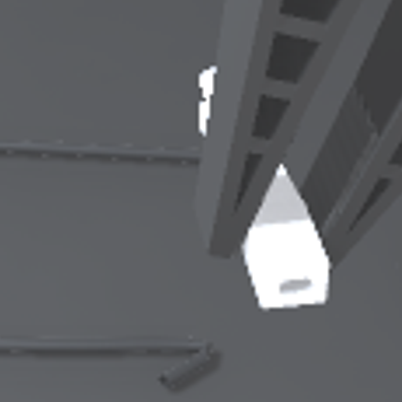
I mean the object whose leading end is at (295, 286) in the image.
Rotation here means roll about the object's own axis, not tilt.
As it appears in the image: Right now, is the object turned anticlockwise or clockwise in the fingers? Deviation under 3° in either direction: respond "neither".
anticlockwise

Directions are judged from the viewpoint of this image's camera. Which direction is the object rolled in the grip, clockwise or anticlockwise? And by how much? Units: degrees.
anticlockwise, 18°
